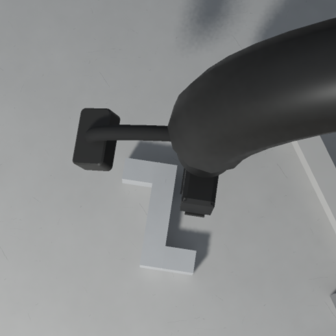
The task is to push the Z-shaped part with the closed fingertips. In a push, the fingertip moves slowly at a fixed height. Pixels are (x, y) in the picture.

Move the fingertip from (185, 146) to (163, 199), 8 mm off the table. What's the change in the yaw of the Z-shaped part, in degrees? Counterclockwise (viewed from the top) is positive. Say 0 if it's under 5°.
0
